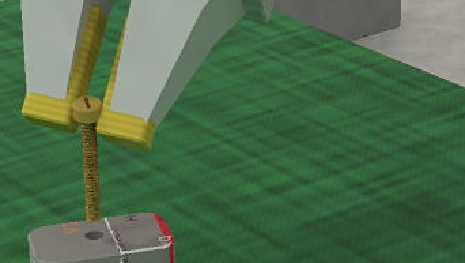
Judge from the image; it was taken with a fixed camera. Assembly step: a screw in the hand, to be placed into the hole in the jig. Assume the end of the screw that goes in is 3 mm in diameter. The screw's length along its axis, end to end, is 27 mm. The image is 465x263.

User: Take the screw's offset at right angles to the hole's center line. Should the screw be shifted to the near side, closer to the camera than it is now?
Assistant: No

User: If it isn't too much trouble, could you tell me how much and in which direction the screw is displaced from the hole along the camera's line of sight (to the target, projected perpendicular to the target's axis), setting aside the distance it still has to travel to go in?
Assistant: 1.3 mm toward the camera

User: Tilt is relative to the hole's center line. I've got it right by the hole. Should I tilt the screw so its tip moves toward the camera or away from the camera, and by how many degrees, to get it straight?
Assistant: Tip toward the camera, 10.8°

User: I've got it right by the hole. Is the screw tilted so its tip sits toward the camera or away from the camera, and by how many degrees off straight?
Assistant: Tip away from the camera, 10.8°

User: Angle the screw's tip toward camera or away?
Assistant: toward
